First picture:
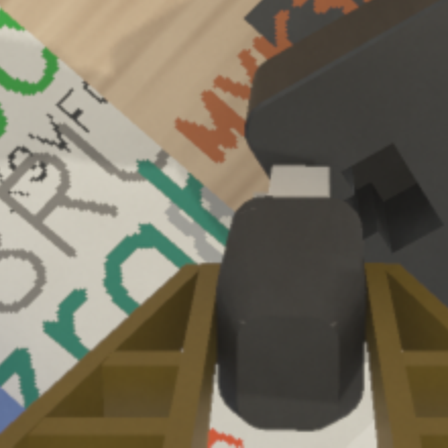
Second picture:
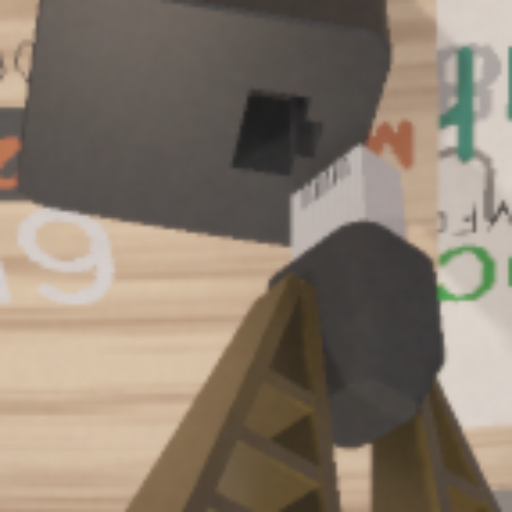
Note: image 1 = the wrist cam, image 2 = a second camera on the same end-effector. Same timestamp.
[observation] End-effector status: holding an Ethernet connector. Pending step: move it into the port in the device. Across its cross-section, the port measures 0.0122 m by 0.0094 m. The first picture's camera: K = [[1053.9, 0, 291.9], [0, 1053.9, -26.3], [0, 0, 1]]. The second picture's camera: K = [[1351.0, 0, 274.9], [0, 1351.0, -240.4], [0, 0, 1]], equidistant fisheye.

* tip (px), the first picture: (300, 212)
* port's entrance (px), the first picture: (392, 198)
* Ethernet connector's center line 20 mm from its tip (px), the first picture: (294, 293)
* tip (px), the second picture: (345, 183)
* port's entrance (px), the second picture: (270, 133)
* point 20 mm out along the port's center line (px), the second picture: (269, 252)
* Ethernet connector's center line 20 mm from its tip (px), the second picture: (352, 308)
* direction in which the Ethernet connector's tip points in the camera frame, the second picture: [0.00, -0.43, 0.90]
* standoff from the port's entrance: 0.14 cm
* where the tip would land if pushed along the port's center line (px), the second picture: (344, 175)
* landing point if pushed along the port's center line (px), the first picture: (301, 207)
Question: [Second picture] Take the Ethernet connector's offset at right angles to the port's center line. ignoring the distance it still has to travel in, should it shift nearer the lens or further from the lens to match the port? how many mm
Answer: nearer the lens, 6.8 mm
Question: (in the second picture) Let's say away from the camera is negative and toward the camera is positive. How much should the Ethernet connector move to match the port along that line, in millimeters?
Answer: +6.8 mm
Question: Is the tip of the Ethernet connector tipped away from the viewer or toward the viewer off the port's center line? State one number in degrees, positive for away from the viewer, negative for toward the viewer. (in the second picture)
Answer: -2.2
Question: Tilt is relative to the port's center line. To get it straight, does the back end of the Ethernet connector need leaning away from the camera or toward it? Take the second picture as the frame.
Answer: Toward the camera
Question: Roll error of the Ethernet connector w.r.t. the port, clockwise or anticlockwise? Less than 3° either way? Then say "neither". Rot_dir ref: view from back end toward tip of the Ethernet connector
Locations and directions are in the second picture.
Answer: clockwise
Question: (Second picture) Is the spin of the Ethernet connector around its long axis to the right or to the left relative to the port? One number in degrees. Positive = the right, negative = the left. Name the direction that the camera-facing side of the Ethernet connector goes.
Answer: +31.1
